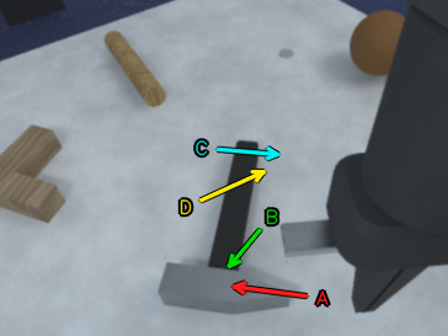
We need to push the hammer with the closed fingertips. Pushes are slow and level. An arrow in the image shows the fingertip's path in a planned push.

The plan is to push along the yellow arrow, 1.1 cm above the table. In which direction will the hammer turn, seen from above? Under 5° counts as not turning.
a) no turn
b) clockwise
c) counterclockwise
b

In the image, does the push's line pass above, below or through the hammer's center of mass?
Above it

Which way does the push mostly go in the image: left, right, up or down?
right
